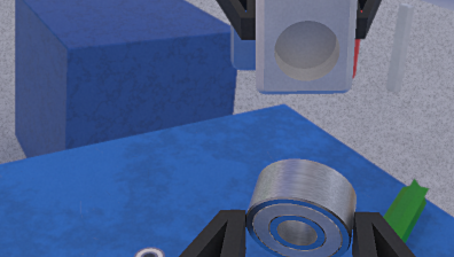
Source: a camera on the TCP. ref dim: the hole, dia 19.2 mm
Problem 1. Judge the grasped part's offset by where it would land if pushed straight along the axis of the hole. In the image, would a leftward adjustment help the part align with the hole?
No
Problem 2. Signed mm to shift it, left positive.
-4.7 mm
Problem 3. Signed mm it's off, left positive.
4.7 mm
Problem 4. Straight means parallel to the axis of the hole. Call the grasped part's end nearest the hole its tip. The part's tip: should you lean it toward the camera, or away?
away
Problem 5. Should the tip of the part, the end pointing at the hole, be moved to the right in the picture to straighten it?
No
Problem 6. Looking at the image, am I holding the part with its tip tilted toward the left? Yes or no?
No
